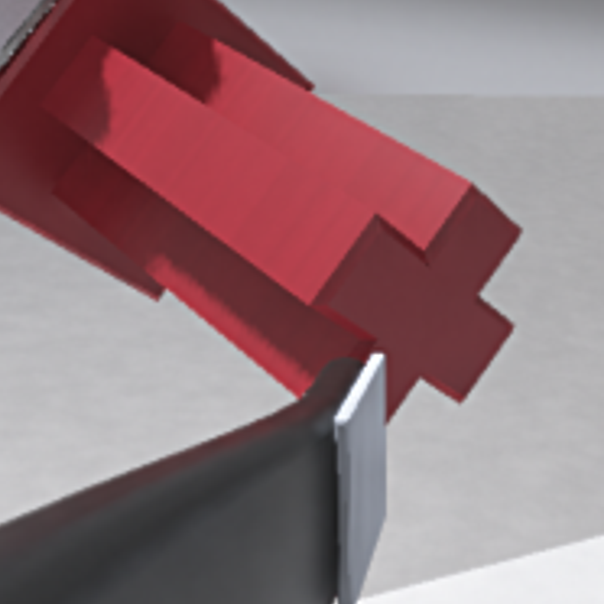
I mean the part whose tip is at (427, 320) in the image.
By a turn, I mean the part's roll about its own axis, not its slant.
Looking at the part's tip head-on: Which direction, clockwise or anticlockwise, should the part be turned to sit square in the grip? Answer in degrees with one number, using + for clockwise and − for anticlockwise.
2
